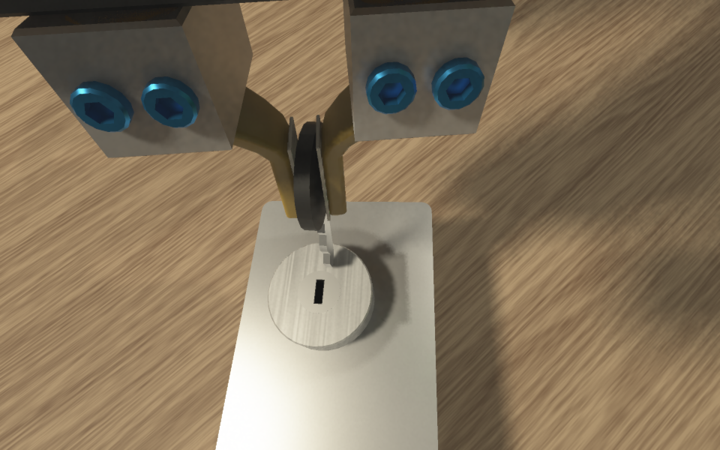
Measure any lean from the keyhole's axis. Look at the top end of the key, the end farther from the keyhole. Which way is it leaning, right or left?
Right
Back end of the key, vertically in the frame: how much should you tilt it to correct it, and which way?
13°, down
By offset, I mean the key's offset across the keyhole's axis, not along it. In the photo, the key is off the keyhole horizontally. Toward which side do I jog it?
The left side
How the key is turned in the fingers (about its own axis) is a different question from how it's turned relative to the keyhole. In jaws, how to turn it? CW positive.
-9°
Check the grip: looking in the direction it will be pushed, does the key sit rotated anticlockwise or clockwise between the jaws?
It sits rotated clockwise between the jaws.
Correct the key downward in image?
Yes
